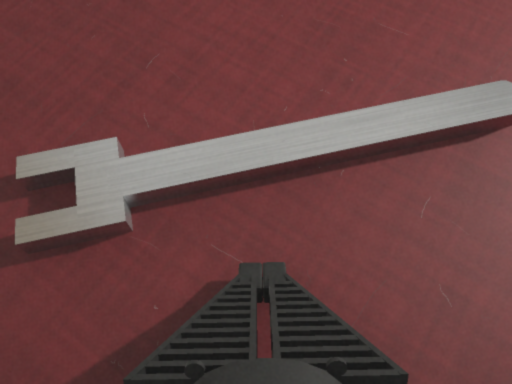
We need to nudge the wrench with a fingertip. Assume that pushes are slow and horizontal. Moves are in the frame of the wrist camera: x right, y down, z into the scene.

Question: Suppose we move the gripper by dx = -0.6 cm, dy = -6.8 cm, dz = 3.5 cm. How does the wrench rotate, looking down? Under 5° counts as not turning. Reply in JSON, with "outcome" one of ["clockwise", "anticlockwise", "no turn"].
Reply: {"outcome": "clockwise"}

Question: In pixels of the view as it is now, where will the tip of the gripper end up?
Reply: (248, 121)

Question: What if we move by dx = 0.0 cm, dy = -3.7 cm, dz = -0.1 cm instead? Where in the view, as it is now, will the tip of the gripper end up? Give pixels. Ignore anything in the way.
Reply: (262, 182)

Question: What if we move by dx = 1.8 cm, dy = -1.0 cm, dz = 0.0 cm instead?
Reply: (304, 245)

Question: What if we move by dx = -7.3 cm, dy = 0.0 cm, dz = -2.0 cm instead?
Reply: (71, 279)

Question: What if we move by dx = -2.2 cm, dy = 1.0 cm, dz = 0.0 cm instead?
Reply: (210, 292)
